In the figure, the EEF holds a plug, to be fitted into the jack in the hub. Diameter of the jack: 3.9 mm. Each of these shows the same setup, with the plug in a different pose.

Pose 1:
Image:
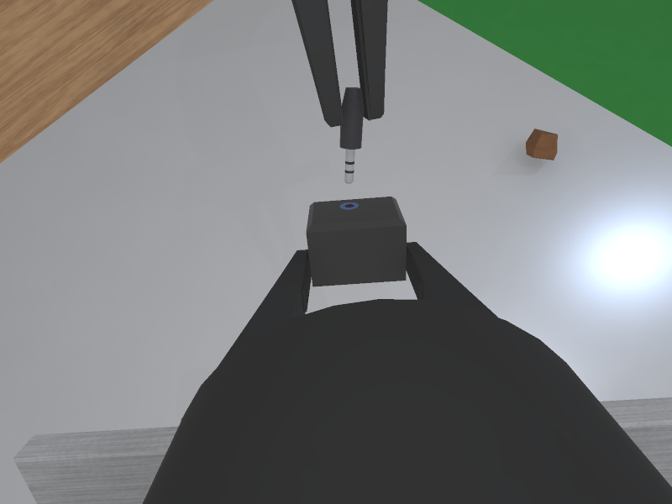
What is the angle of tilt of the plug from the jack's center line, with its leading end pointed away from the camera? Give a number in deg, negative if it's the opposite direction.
-1
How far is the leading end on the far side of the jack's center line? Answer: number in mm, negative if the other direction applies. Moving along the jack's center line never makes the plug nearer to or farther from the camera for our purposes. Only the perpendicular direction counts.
-2

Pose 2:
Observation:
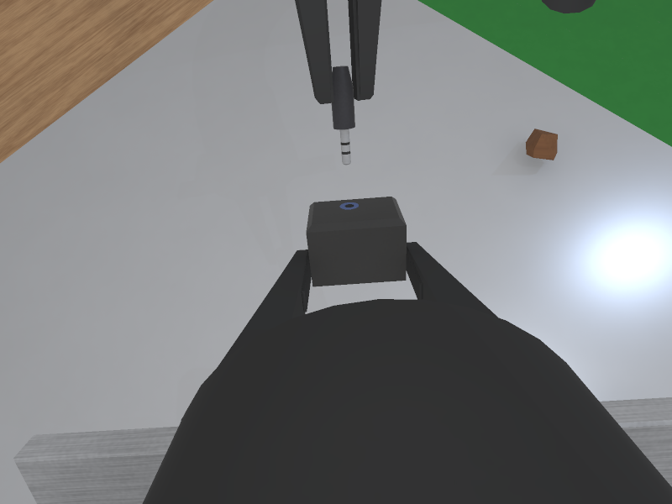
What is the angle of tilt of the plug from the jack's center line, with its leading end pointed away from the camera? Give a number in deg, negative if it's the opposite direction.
0
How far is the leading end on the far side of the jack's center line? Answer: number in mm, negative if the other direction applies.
0

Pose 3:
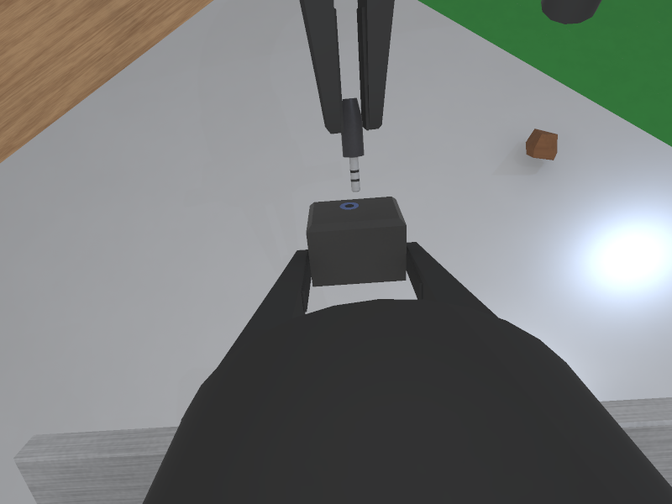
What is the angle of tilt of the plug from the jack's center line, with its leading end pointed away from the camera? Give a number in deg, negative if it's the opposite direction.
-7
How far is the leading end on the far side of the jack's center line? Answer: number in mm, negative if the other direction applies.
-2
